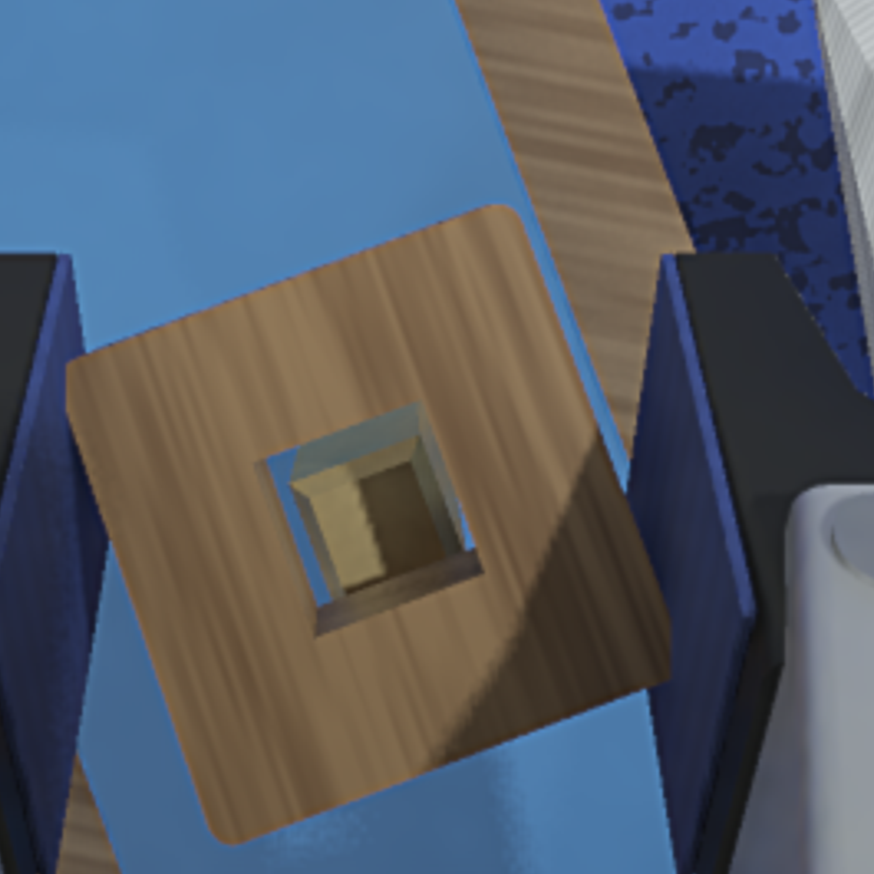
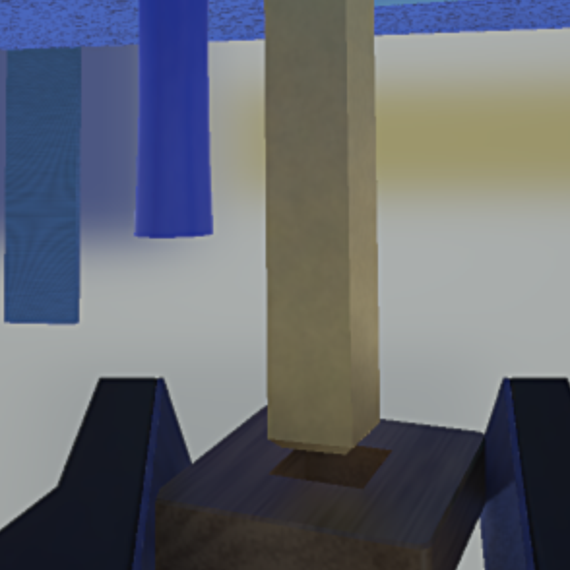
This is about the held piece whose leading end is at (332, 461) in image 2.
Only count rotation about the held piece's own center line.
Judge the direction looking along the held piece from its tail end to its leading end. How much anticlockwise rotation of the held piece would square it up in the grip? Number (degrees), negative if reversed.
-20

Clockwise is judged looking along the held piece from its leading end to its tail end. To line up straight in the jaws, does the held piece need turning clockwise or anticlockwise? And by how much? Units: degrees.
Anticlockwise, 20 deg

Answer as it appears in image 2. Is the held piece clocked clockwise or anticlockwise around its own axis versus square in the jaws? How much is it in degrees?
Clockwise, 20 deg
